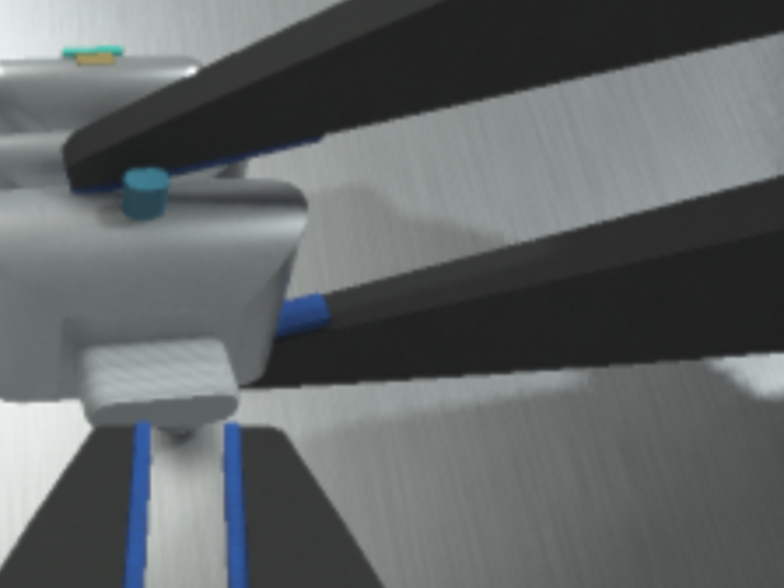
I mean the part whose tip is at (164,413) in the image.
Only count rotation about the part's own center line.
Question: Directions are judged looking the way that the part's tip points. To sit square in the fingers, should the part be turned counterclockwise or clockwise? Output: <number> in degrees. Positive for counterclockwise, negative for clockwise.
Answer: -13.8
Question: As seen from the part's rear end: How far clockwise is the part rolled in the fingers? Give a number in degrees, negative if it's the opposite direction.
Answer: -13.8
